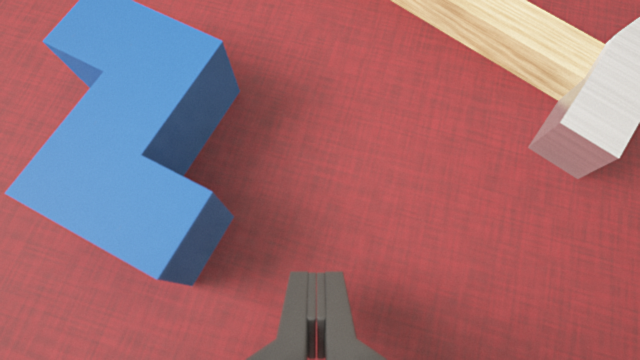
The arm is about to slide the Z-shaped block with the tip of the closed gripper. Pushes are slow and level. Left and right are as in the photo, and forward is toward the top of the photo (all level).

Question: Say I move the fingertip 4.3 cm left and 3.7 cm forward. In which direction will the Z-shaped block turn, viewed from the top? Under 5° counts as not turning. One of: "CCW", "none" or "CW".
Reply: none
